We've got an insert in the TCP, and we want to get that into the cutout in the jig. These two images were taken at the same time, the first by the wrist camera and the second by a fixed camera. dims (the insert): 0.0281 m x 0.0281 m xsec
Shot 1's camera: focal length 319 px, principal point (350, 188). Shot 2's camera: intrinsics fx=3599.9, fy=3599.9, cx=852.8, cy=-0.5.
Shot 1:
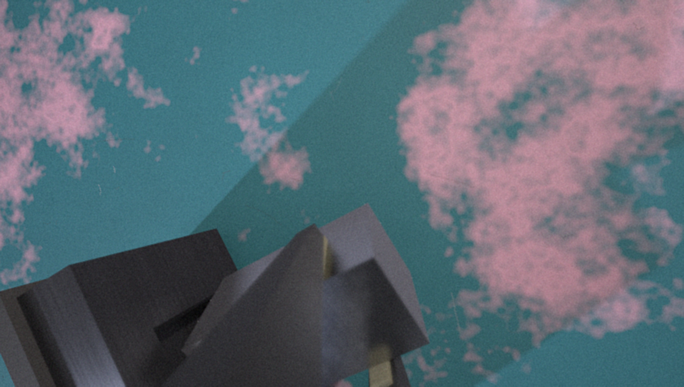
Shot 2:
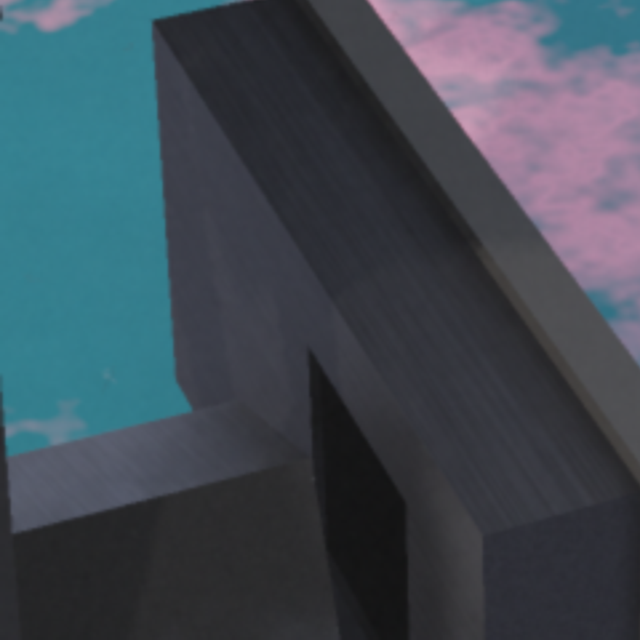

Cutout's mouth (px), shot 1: (215, 351)
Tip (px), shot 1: (236, 341)
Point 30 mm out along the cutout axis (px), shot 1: (297, 310)
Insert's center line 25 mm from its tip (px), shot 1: (306, 307)
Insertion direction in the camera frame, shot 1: [-0.86, 0.48, 0.18]
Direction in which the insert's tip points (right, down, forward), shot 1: [-0.87, 0.47, 0.19]
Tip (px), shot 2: (293, 547)
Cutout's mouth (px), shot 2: (359, 528)
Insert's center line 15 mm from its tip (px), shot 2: (162, 582)
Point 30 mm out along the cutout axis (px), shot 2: (98, 601)
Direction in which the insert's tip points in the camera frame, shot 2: [0.90, -0.19, 0.40]
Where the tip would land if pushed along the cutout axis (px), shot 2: (358, 529)
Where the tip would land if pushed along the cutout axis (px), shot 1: (215, 351)

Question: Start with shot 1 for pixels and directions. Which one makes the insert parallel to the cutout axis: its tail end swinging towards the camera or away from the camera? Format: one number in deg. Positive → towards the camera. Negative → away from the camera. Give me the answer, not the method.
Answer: 0

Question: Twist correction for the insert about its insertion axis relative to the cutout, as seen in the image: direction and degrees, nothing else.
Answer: clockwise 22°

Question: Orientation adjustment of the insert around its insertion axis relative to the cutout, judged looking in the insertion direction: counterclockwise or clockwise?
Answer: clockwise

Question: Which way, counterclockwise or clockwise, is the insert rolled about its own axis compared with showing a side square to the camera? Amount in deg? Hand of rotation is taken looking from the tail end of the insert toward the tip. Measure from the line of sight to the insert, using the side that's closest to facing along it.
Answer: 35° counterclockwise

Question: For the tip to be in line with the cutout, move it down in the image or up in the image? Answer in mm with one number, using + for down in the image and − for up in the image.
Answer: 0

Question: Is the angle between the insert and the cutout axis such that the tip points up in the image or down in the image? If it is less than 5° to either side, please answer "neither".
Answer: neither

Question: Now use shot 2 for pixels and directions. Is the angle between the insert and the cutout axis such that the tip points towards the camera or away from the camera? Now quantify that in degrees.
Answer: 1° towards
